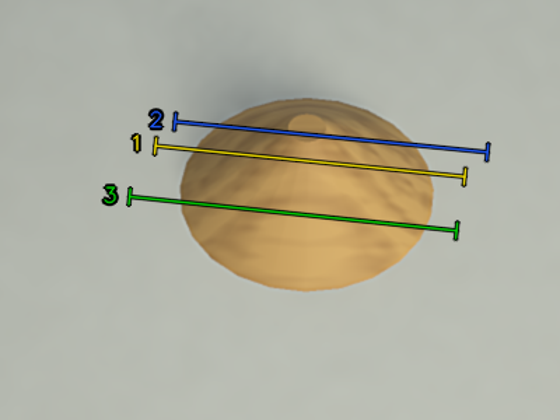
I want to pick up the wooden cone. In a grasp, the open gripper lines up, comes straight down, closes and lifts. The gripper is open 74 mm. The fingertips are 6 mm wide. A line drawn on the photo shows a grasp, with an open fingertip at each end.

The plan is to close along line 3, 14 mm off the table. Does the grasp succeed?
No.
